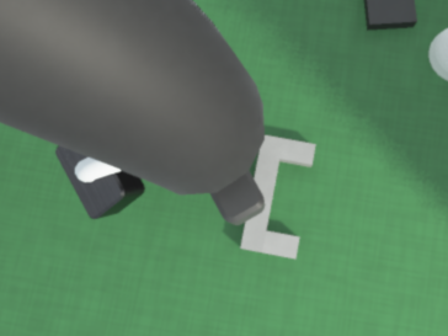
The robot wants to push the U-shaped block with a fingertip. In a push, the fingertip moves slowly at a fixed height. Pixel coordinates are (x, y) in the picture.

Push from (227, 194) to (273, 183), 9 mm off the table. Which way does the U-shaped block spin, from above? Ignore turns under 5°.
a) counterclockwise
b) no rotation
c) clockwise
c
